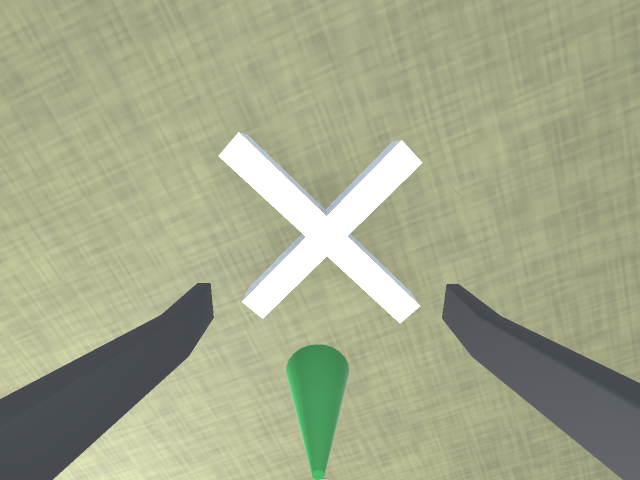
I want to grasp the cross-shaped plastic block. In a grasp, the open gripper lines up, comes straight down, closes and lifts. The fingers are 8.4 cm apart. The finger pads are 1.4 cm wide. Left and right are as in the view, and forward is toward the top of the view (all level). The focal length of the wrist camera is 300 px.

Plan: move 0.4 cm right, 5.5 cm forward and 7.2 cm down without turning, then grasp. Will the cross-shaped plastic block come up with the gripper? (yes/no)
no
